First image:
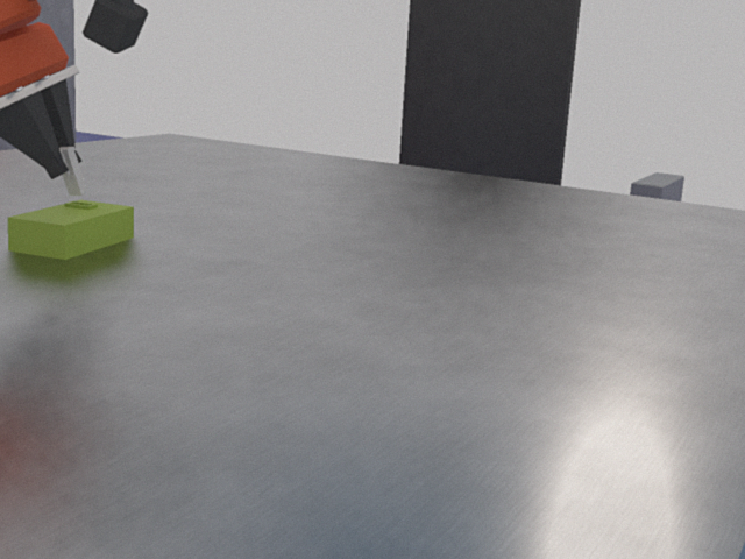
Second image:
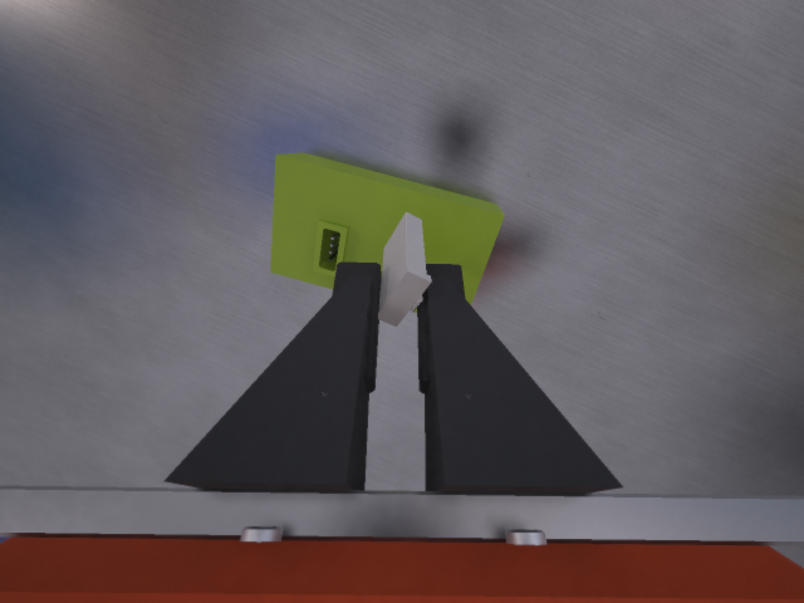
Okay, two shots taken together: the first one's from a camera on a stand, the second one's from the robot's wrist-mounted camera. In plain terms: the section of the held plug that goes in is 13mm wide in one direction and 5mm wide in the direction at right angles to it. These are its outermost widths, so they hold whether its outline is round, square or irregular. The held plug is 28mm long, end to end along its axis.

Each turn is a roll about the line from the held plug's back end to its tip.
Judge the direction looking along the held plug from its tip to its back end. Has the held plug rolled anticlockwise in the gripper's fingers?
Yes
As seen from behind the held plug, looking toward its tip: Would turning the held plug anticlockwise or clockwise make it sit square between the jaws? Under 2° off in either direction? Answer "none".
Anticlockwise
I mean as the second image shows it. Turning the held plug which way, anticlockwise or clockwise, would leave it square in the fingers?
Anticlockwise
